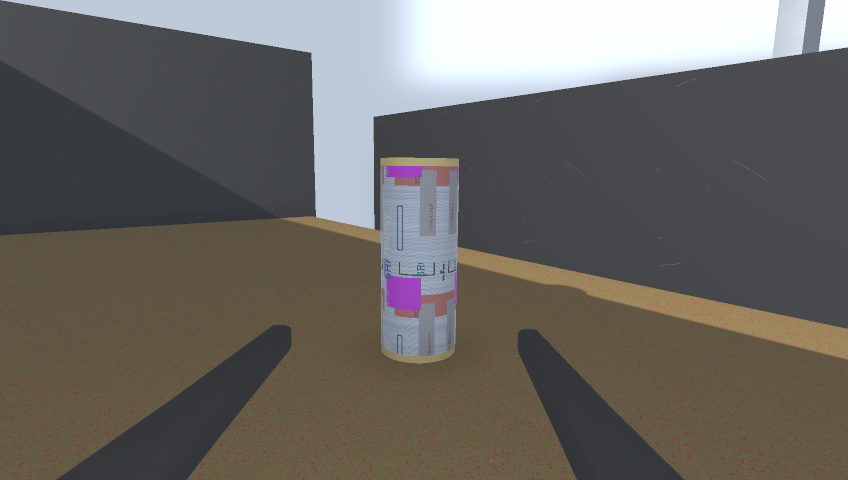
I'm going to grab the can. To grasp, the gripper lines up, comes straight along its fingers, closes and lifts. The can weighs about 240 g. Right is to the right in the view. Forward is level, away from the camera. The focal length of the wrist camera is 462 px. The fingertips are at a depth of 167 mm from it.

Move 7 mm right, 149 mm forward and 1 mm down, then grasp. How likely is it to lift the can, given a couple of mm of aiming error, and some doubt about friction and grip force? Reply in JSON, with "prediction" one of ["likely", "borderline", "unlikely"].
{"prediction": "likely"}

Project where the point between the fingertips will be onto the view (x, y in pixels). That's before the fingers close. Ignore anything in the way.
(424, 260)
